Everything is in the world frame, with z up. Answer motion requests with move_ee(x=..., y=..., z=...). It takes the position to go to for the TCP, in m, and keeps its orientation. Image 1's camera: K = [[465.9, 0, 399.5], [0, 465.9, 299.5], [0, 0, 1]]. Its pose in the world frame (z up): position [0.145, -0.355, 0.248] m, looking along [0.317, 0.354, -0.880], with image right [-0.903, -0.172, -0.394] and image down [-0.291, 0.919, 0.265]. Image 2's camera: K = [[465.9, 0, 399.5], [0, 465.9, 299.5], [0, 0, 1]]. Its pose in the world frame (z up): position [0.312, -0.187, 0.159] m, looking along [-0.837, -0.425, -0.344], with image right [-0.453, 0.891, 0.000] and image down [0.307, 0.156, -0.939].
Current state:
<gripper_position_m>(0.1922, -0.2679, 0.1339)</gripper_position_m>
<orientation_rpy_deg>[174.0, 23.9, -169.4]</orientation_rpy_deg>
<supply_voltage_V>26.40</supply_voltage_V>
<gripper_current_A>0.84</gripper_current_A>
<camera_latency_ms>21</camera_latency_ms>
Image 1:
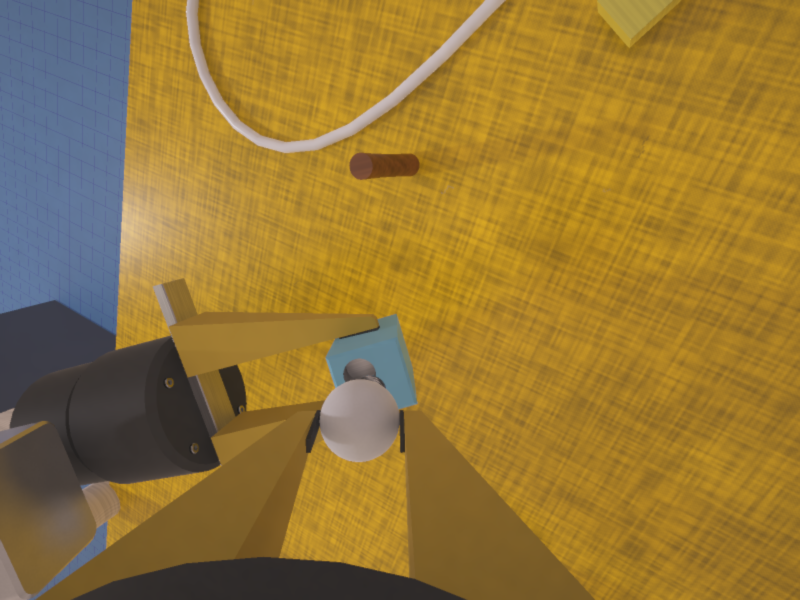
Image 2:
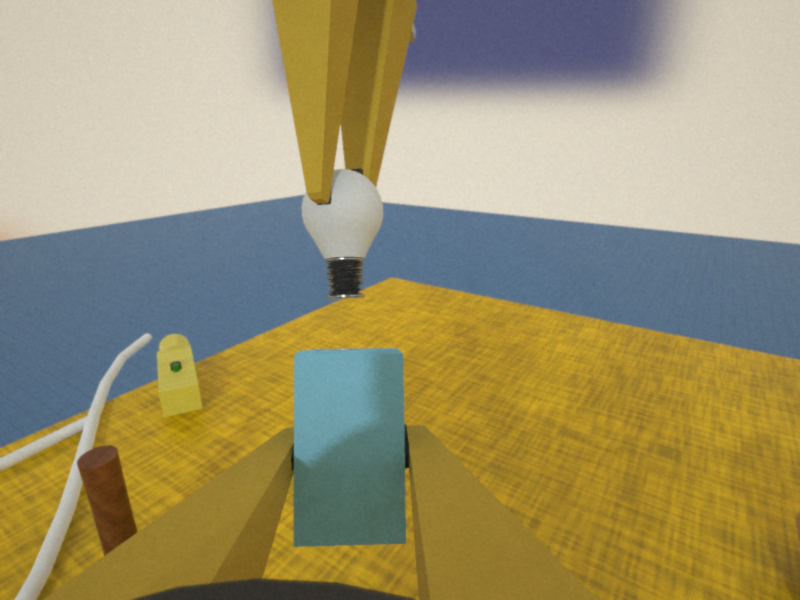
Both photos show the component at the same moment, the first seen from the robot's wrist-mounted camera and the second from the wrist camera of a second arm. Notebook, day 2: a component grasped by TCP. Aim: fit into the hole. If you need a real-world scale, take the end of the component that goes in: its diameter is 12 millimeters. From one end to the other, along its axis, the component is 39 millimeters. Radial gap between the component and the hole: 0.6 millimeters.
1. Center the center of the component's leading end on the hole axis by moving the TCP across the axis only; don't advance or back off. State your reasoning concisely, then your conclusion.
Now at (0.1922, -0.2679, 0.1339)
Move by (0.0049, 0.0001, 0.0020)
x: 0.1922 + 0.0049 = 0.1971
y: -0.2679 + 0.0001 = -0.2678
z: 0.1339 + 0.0020 = 0.1359
=> move_ee(x=0.1971, y=-0.2678, z=0.1359)
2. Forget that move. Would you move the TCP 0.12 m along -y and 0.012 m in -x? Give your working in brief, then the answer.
Now at (0.1922, -0.2679, 0.1339)
Move by (-0.0120, -0.1200, 0.0000)
x: 0.1922 - 0.0120 = 0.1802
y: -0.2679 - 0.1200 = -0.3879
z: 0.1339 + 0.0000 = 0.1339
=> move_ee(x=0.1802, y=-0.3879, z=0.1339)
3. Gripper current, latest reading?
0.84 A
